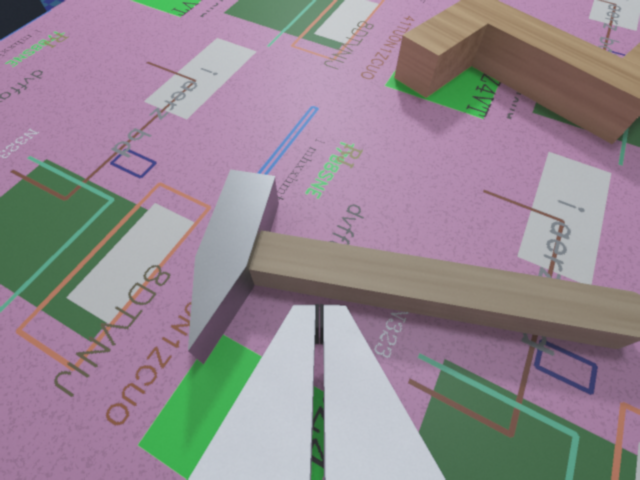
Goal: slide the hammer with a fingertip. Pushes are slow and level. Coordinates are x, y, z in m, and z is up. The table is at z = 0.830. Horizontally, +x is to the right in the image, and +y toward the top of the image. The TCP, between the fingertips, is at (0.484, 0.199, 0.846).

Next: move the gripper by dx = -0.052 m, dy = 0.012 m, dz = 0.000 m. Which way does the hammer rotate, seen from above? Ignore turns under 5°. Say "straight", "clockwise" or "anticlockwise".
clockwise
